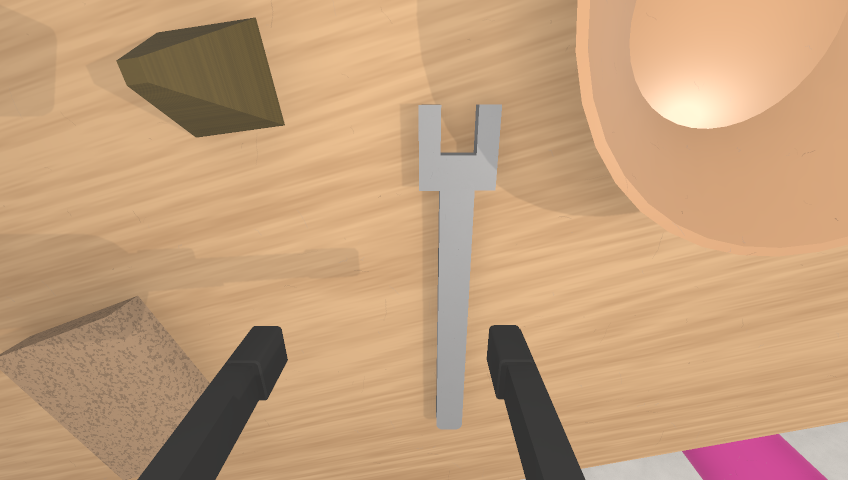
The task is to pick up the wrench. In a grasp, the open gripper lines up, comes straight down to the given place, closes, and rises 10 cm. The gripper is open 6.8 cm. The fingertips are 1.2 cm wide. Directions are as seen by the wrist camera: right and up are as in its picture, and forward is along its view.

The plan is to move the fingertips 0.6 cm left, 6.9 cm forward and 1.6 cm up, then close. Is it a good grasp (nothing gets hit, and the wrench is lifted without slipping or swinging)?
No.
